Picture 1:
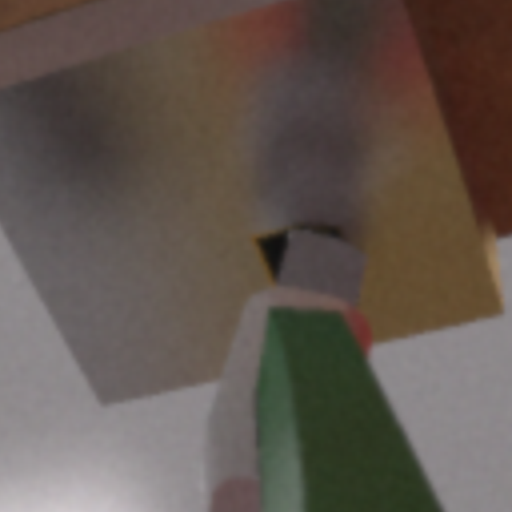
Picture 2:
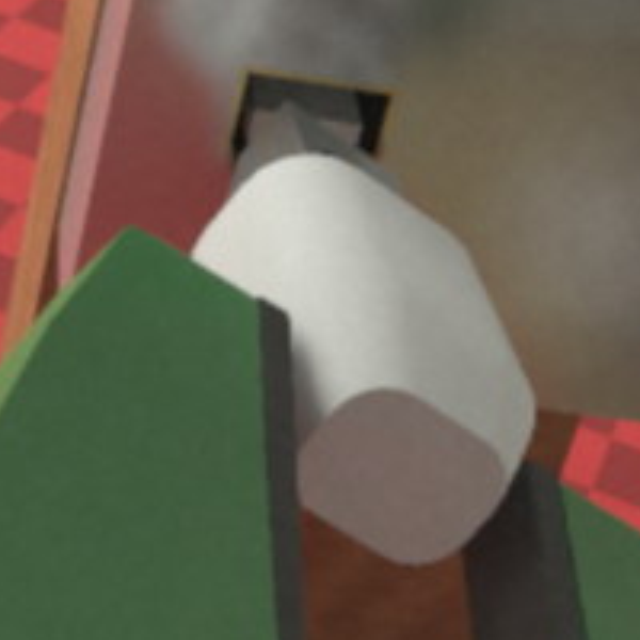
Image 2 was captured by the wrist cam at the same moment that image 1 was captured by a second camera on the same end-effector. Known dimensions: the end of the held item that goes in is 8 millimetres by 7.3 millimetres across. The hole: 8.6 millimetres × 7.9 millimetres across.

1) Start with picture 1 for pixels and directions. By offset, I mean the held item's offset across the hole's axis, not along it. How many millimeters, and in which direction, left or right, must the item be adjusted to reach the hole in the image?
2 mm, left
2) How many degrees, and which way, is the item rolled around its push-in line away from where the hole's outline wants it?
27° clockwise.
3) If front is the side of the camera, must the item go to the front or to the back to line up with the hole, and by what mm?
To the back, 1 mm.
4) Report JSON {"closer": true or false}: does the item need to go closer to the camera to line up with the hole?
{"closer": false}
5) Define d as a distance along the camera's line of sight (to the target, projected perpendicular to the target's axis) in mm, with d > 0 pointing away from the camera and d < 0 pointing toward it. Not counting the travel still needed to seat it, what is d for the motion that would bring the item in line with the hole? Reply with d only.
1
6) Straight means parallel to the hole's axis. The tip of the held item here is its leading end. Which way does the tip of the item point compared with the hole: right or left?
Right
